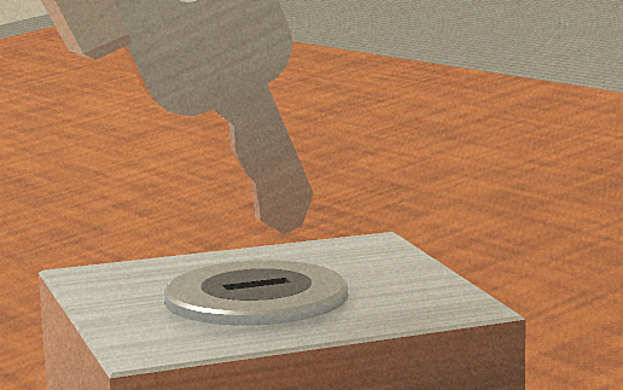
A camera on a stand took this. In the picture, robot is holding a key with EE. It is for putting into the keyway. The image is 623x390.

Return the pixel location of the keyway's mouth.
(256, 284)
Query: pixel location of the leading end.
(290, 227)
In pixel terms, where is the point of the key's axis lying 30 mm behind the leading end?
(193, 2)
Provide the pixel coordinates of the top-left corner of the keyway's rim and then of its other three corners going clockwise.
(221, 285), (285, 277), (291, 282), (227, 290)
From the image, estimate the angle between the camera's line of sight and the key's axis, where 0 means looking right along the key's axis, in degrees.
69 deg
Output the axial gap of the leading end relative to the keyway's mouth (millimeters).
10 mm
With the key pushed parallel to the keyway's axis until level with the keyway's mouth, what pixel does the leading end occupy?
(292, 305)
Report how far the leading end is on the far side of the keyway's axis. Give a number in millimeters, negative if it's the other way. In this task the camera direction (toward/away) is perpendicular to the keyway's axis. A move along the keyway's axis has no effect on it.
-10
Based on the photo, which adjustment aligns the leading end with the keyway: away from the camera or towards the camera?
Away
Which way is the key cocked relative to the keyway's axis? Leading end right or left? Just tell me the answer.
Right
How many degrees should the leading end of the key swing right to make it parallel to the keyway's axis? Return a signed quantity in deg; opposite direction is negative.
-20
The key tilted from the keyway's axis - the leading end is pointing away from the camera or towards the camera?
Away
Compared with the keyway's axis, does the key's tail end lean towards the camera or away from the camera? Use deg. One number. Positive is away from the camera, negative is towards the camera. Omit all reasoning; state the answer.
-7
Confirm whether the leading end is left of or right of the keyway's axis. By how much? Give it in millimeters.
Right, 4 mm
